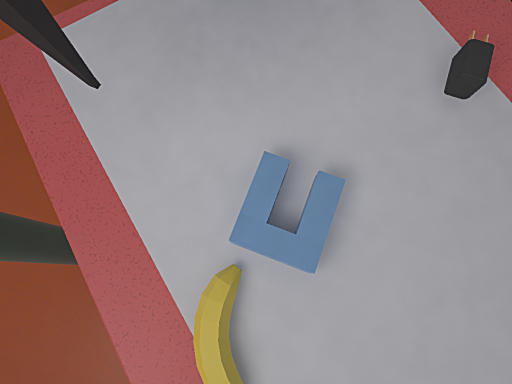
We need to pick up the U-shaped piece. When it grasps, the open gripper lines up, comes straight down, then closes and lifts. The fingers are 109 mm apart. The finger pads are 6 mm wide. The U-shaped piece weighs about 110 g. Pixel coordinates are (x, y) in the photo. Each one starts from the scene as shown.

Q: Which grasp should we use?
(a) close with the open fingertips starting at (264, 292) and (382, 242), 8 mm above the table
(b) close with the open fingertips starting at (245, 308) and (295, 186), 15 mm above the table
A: (b)

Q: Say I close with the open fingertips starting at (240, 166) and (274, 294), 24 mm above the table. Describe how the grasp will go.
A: It slips out as the fingers close.

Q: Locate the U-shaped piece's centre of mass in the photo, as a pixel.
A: (285, 216)

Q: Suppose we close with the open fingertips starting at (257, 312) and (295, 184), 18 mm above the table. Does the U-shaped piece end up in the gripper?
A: Yes

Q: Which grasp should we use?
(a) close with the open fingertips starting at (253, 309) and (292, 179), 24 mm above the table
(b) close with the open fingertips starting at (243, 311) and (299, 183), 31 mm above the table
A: (a)

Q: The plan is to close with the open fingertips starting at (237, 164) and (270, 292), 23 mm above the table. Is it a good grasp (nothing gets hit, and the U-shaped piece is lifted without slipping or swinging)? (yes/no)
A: no

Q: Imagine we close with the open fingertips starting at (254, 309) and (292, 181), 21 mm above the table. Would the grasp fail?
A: No

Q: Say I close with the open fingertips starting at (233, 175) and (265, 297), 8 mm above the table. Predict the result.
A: It slips out as the fingers close.

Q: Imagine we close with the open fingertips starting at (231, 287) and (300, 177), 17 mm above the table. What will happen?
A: A finger hits the banana on the way in.
